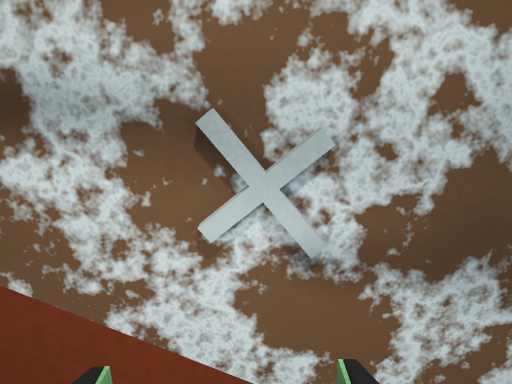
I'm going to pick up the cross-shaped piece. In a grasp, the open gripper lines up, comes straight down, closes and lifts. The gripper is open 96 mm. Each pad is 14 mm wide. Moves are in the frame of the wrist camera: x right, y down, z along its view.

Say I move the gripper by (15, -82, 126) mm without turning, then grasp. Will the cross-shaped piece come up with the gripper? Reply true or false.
true

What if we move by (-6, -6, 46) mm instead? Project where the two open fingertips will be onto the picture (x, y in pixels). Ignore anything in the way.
(136, 323) and (306, 318)
